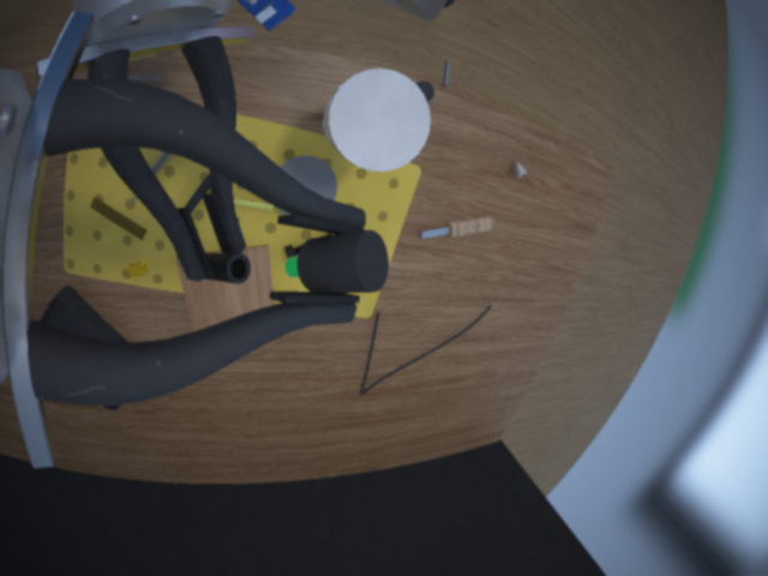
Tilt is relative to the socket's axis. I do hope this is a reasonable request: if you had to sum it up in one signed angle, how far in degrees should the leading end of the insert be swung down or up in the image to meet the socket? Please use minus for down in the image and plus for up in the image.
+6°

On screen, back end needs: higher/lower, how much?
Lower, 6°

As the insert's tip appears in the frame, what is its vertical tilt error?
Tip tilted down

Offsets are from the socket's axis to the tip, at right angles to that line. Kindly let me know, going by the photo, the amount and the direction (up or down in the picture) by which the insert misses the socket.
Up, 2 mm

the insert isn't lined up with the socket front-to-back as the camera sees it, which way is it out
back, away from the camera

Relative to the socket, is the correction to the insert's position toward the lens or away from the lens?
Toward the lens

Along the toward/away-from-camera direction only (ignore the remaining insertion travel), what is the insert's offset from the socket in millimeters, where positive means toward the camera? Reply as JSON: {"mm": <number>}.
{"mm": -6}
